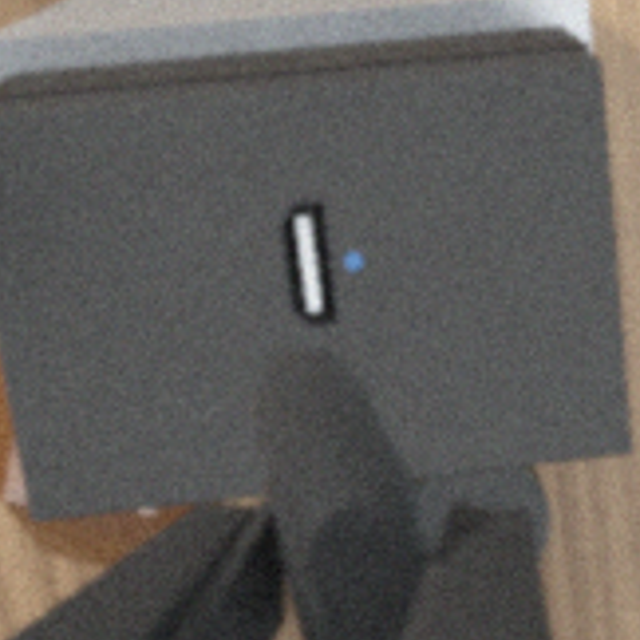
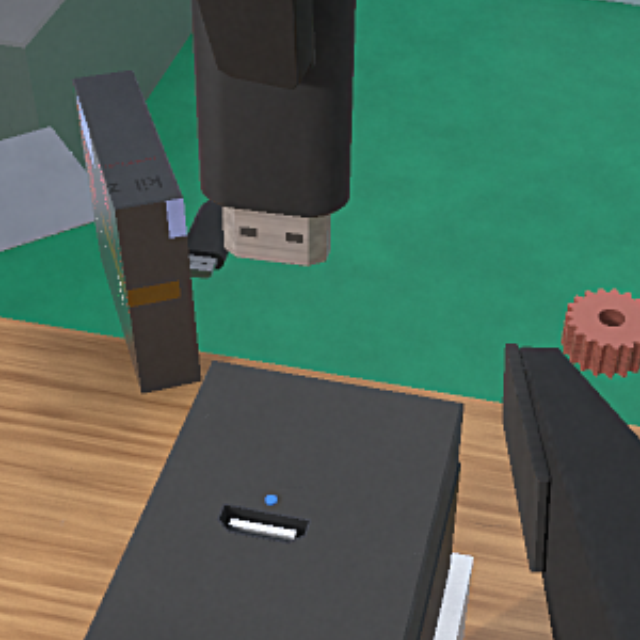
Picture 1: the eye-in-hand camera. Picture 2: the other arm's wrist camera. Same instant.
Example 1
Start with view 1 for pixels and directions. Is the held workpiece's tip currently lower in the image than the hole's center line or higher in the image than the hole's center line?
Lower

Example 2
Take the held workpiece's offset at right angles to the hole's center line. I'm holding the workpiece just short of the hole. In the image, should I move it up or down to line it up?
up

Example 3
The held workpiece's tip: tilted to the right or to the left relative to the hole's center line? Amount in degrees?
6° left

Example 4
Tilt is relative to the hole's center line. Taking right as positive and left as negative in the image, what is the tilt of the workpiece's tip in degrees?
-6°

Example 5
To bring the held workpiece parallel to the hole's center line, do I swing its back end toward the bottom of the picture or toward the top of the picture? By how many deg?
1° down

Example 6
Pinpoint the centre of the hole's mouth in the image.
(308, 265)

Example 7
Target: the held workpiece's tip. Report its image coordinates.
(307, 430)

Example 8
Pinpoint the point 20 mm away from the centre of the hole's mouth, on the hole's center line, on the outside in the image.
(306, 300)

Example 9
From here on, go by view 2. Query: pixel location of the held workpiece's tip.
(275, 253)

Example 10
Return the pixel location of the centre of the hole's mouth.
(262, 524)

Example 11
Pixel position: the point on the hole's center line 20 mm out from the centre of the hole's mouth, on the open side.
(257, 442)

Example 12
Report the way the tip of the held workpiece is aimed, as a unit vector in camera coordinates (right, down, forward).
[-0.04, 0.79, 0.62]

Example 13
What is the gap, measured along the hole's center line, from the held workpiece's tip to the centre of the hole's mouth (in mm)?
58.0

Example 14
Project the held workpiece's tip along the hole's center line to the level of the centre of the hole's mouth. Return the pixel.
(286, 529)

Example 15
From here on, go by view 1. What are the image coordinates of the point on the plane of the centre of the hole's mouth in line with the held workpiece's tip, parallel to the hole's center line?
(312, 300)

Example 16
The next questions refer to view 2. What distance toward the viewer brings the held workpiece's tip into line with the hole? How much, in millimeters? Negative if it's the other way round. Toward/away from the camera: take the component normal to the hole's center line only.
-1.4
